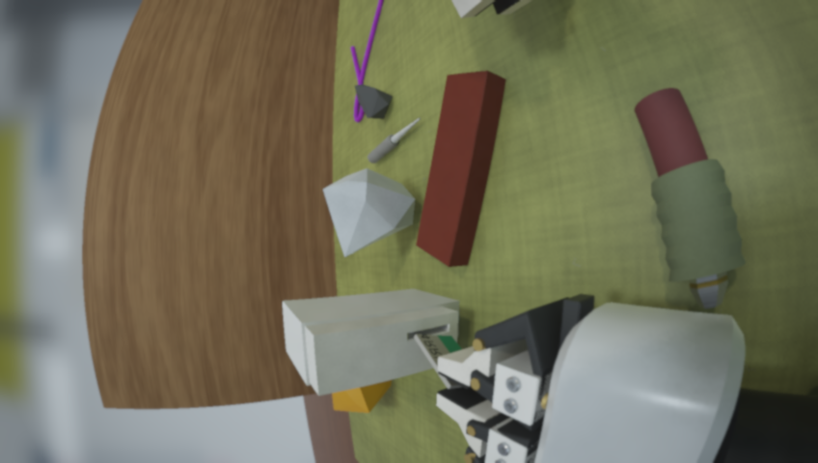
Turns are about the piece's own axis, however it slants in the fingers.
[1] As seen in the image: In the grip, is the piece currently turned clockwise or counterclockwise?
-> clockwise
